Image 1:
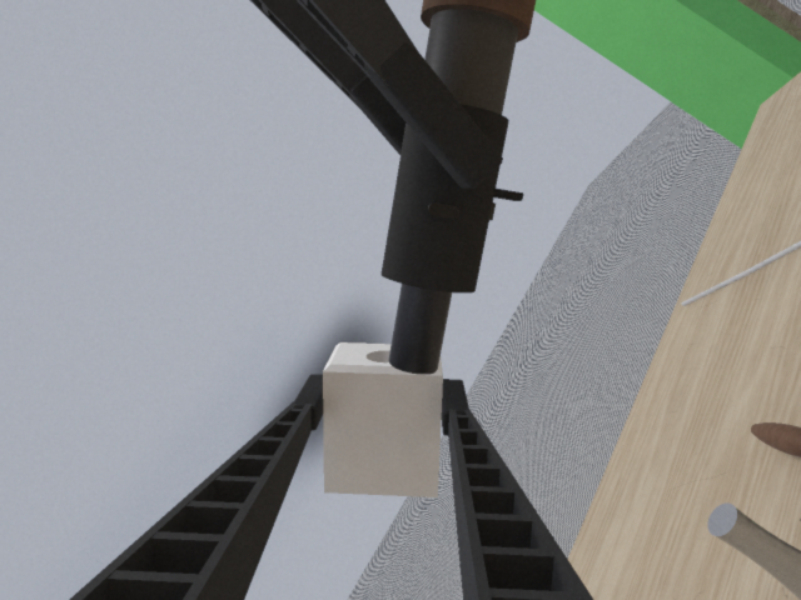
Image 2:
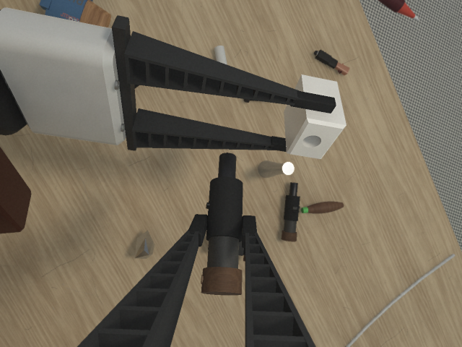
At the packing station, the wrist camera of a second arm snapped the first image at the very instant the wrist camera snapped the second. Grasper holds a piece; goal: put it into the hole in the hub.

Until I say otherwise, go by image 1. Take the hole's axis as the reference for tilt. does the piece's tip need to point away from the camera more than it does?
yes
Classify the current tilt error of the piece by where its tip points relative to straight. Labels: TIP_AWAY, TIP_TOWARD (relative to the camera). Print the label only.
TIP_TOWARD
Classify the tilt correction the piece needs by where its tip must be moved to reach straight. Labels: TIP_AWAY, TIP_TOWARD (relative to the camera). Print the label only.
TIP_AWAY
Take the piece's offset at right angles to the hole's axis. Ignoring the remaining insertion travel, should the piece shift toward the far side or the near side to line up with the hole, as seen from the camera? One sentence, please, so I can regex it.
It should shift toward the far side.
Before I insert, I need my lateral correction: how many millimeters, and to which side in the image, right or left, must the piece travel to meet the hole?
6.8 mm, left
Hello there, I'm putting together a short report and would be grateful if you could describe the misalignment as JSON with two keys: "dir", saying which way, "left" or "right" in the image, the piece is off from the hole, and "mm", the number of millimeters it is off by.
{"dir": "right", "mm": 6.8}
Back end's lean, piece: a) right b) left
a
